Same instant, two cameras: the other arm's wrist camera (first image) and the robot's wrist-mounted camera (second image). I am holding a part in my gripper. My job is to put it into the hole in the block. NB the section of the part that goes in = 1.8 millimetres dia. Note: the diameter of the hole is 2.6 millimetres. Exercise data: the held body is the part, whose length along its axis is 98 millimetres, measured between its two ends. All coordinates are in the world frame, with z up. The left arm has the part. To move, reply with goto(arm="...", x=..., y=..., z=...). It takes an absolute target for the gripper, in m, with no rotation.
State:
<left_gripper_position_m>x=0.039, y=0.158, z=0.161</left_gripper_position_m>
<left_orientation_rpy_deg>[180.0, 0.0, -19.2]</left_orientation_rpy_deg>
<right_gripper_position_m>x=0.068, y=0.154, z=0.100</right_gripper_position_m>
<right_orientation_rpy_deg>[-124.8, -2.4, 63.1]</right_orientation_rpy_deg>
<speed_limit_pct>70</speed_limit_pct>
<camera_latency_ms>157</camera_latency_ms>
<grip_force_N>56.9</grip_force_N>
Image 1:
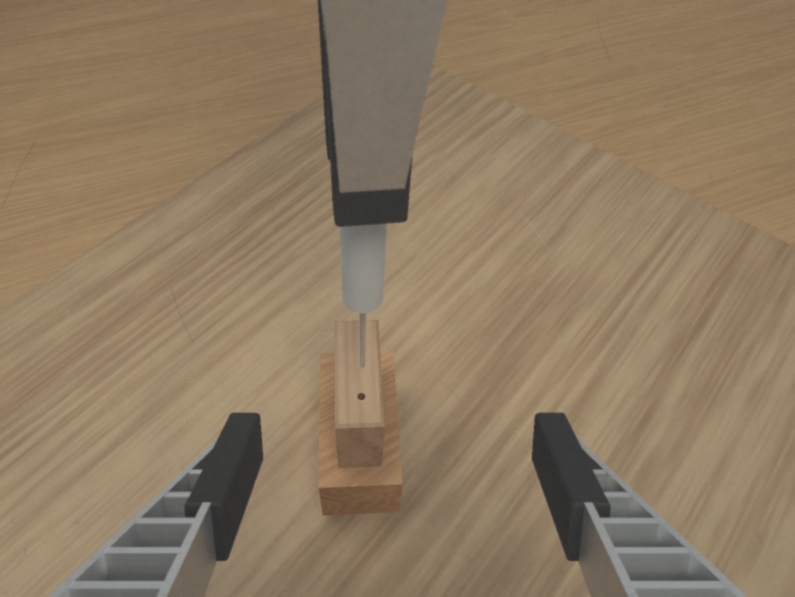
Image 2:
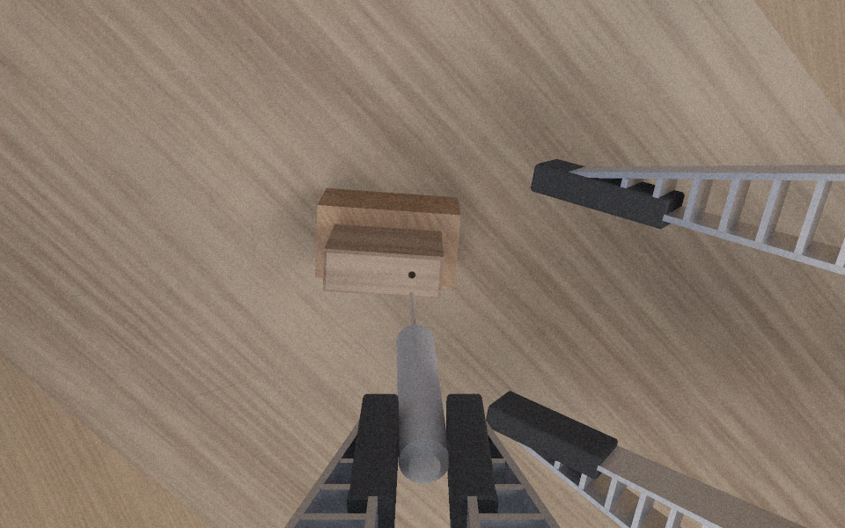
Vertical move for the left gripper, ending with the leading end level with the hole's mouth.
goto(arm="left", x=0.039, y=0.158, z=0.143)
